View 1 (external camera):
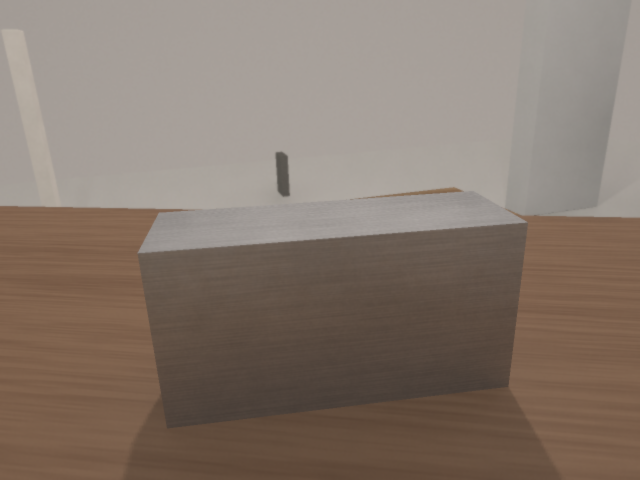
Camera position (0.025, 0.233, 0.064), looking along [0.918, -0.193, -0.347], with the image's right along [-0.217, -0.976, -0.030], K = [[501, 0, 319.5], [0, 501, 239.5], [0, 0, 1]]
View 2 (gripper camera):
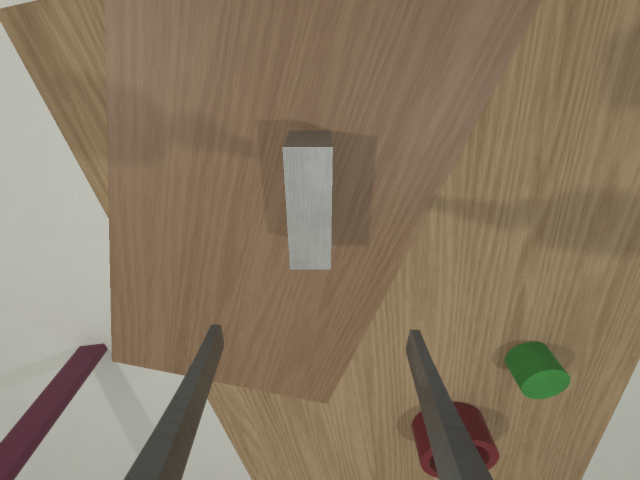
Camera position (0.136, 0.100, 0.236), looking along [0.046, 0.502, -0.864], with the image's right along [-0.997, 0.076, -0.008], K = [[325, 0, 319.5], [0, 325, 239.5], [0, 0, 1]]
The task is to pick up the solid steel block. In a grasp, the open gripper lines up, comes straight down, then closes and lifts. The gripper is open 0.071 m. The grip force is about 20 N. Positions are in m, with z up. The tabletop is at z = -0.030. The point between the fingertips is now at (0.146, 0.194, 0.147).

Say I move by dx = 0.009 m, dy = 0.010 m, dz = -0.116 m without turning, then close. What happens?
The fingers miss it, and close on air.

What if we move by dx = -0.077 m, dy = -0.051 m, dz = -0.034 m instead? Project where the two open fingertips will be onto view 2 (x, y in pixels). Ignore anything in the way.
(413, 163) and (597, 168)
